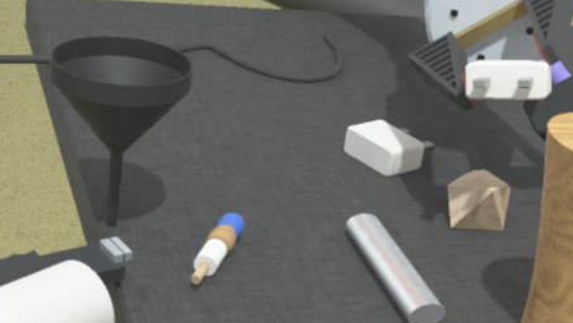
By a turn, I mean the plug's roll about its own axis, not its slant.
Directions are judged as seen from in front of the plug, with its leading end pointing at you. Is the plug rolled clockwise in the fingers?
yes
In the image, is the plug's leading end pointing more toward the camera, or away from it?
toward
